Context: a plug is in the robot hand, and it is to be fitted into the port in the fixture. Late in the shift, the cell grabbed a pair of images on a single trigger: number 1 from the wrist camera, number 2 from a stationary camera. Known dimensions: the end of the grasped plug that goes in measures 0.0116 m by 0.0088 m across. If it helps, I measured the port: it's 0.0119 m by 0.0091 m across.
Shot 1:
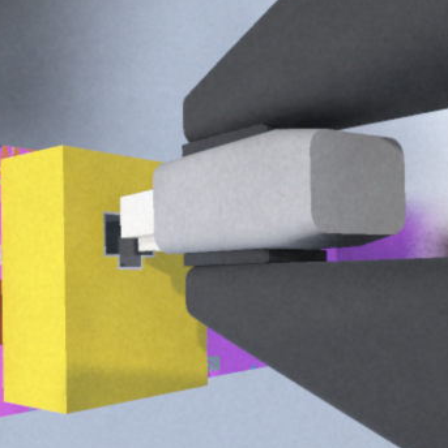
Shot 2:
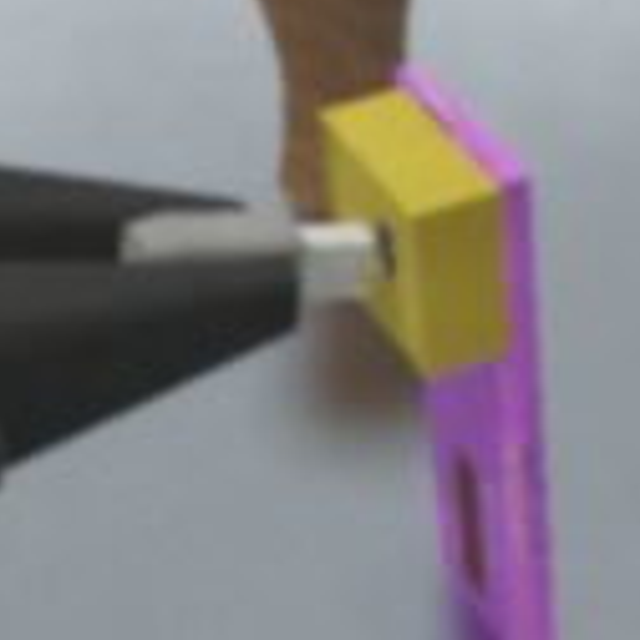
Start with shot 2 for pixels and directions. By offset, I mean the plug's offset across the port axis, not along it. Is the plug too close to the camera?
Yes.
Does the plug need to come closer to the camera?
No.
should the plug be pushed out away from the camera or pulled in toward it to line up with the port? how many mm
pushed out away from the camera, 3 mm
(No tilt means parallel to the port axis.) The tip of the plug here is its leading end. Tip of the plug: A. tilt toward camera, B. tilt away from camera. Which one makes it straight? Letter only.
A
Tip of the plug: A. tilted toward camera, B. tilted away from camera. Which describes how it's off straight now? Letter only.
B
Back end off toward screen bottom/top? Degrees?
Toward screen top, 13°
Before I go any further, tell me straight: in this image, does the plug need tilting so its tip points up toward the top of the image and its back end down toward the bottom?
Yes
